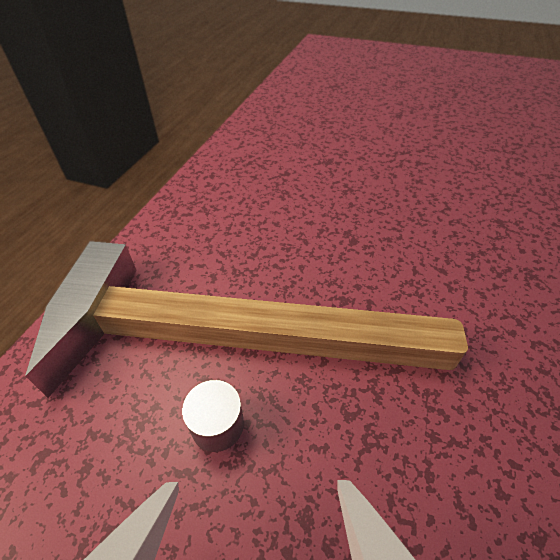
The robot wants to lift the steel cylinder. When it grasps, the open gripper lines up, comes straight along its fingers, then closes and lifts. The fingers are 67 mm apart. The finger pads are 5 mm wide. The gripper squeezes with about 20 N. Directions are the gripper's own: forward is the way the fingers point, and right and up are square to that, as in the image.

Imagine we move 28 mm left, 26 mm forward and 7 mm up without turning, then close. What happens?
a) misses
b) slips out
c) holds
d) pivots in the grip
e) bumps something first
a

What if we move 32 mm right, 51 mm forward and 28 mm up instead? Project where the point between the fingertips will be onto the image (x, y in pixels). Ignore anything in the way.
(320, 381)

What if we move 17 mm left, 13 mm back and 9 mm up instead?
(210, 483)

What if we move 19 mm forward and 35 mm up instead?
(259, 388)

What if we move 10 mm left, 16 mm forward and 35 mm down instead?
(239, 538)

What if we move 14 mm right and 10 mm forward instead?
(291, 471)
